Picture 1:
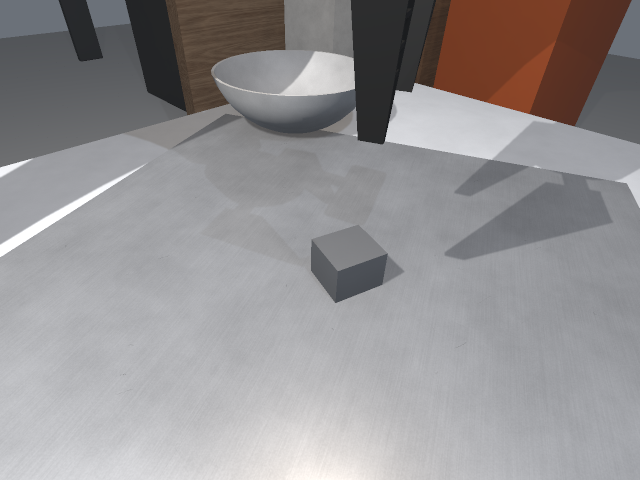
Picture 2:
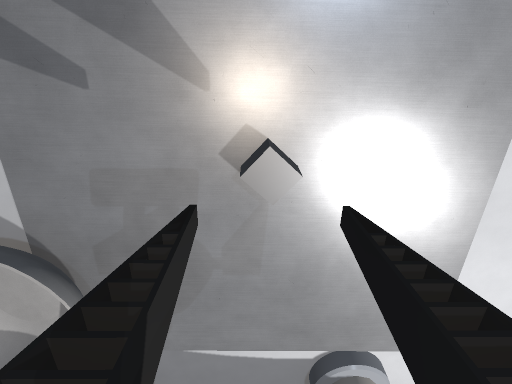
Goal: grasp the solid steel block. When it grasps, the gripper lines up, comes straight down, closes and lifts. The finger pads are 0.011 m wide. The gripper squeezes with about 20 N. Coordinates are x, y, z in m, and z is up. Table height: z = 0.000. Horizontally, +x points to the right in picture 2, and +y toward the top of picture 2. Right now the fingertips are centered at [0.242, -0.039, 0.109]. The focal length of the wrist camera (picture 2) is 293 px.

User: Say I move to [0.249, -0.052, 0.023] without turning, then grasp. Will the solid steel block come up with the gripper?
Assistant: Yes

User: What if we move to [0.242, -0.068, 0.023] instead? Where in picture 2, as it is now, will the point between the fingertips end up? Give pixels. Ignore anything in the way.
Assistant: [262, 195]

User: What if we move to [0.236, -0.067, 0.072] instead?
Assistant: [257, 226]

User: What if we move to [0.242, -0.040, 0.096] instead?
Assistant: [268, 204]

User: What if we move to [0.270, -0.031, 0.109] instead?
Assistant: [331, 199]

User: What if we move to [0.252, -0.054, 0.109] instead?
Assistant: [289, 240]

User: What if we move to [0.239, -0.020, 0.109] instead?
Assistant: [265, 177]

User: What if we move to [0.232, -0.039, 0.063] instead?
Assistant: [249, 180]

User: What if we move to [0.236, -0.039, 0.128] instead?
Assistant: [259, 237]
